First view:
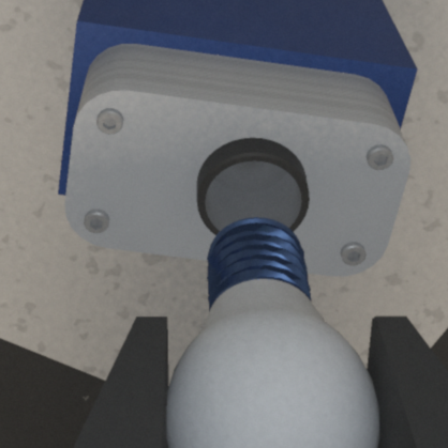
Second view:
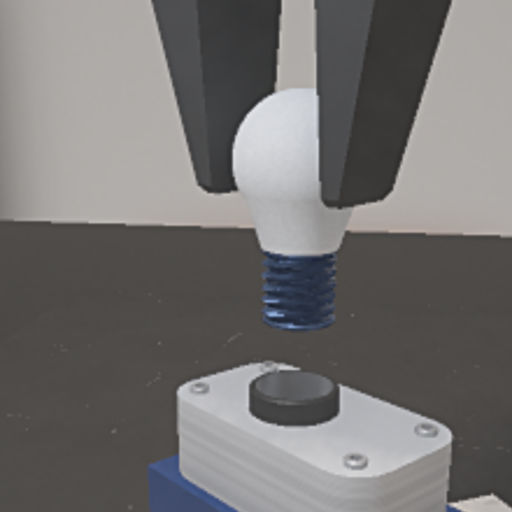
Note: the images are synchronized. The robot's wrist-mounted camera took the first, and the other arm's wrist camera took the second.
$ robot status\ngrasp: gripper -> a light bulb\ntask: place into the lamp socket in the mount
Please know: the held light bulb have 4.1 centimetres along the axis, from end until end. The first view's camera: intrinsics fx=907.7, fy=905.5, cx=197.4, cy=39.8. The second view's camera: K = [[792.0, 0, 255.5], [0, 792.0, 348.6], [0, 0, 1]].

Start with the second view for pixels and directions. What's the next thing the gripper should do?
It's lined up and straight, so guide it straight in.
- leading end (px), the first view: (255, 254)
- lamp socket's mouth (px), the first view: (253, 202)
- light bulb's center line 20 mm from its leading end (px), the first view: (265, 356)
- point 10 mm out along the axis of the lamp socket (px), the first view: (257, 241)
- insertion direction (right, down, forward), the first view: [0.00, -0.41, 0.91]
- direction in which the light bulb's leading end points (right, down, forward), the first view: [0.00, -0.41, 0.91]
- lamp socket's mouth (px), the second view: (294, 385)
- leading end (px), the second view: (298, 321)
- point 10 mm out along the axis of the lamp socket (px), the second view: (295, 335)
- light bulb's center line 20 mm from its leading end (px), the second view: (300, 214)
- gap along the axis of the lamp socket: 13 mm
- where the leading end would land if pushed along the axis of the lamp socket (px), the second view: (296, 385)
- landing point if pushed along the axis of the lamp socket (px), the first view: (250, 203)
